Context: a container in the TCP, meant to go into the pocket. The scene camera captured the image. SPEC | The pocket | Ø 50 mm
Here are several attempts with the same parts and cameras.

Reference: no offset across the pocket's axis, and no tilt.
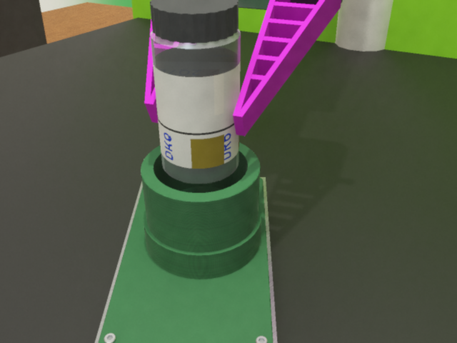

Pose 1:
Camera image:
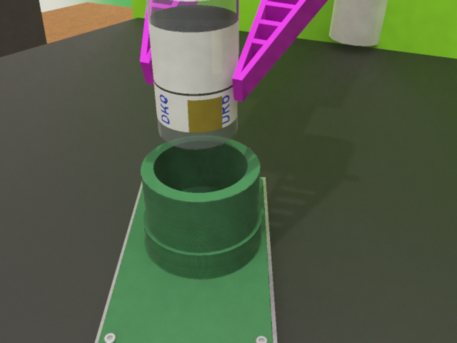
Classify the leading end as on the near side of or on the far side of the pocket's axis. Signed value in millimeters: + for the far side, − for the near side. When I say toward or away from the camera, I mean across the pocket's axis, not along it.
2.5
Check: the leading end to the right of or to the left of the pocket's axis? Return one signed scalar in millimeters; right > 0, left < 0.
-0.6
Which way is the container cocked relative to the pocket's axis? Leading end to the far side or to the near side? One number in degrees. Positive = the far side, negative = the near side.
0.0
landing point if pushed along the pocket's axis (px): [199, 162]

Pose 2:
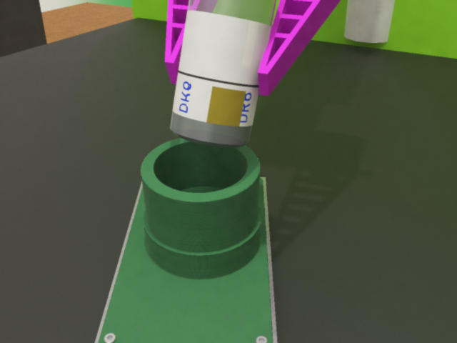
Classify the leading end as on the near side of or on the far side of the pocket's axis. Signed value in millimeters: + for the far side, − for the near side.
-4.2
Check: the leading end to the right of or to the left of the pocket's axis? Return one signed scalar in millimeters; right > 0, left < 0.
4.8
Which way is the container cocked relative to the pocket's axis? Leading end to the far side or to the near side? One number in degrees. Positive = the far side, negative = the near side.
-18.9
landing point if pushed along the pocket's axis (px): [209, 168]
